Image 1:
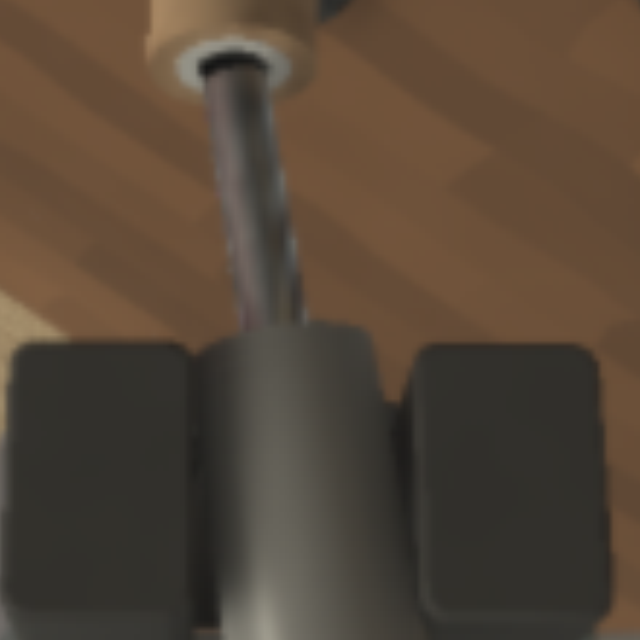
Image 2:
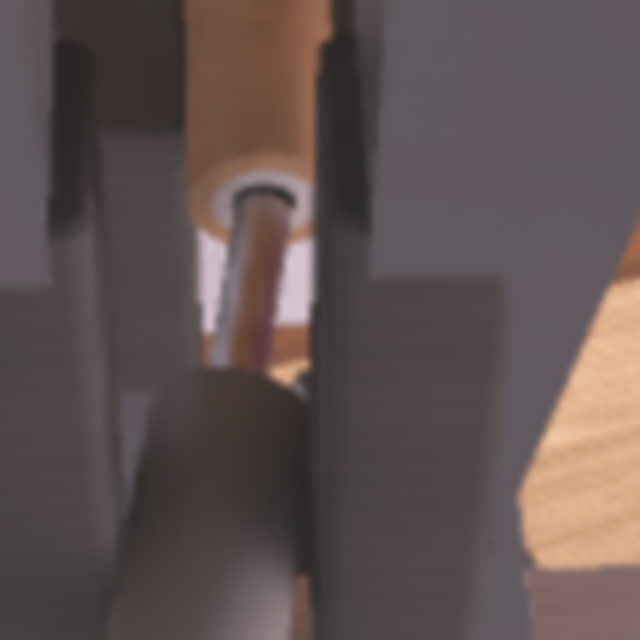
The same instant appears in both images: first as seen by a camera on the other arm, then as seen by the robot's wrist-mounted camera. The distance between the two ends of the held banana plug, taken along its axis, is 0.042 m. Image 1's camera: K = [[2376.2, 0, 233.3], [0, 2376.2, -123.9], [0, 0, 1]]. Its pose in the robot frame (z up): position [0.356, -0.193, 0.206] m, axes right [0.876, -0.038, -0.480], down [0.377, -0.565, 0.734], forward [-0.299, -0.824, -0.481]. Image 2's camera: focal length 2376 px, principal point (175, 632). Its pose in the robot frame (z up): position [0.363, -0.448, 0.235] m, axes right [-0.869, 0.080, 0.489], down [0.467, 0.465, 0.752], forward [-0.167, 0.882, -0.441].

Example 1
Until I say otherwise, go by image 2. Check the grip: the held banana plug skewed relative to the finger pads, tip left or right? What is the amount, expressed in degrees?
right, 8°

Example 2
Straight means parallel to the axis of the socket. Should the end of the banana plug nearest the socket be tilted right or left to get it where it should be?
left

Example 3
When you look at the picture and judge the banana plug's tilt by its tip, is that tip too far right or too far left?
The tip is too far right.

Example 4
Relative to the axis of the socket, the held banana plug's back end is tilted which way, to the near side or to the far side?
near side

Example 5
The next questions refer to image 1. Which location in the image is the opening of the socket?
(233, 68)

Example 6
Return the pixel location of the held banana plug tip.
(233, 73)

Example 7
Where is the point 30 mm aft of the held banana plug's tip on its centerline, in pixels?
(313, 566)

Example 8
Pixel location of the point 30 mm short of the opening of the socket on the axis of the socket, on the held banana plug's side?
(233, 553)

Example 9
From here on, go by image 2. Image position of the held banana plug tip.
(264, 208)

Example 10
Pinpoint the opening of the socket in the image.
(263, 203)

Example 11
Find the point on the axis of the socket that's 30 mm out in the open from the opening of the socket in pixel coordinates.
(278, 590)

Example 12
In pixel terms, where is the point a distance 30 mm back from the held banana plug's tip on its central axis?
(206, 574)

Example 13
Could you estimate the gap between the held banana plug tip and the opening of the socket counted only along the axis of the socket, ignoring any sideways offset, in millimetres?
0.4 mm

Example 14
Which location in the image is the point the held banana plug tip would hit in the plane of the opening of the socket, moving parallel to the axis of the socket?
(263, 203)

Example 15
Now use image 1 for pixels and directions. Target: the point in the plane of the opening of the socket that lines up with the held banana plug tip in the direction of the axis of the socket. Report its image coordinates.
(233, 68)

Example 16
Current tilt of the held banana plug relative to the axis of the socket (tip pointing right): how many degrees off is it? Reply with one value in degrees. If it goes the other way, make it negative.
-8
